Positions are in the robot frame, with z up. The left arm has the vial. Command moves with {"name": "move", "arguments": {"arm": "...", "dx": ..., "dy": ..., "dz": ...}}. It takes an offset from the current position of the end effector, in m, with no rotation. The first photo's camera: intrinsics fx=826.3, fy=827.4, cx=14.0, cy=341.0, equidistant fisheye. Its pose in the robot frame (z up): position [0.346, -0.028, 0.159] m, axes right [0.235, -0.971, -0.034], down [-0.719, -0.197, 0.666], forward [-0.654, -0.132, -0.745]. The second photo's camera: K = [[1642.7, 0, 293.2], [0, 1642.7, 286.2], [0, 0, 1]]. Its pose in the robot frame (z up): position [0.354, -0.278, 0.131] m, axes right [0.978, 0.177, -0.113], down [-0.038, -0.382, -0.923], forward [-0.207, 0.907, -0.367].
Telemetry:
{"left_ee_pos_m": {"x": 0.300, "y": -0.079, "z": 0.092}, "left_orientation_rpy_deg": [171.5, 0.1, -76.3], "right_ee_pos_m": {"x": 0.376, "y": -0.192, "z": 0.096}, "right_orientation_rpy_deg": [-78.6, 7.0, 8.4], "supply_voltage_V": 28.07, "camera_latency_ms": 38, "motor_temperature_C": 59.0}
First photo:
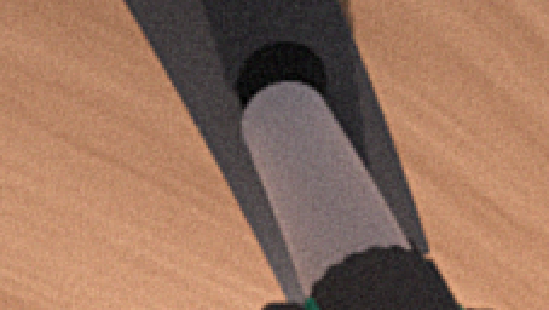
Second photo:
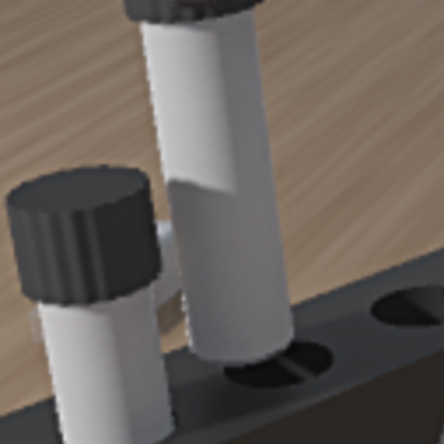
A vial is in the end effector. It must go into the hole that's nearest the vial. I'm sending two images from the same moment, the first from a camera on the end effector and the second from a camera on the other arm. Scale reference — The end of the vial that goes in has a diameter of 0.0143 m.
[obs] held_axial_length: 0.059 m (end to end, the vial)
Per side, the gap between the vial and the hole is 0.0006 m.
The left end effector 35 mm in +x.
{"name": "move", "arguments": {"arm": "left", "dx": 0.035, "dy": 0.000, "dz": 0.000}}
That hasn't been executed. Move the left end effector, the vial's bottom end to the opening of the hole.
{"name": "move", "arguments": {"arm": "left", "dx": 0.004, "dy": 0.001, "dz": -0.003}}
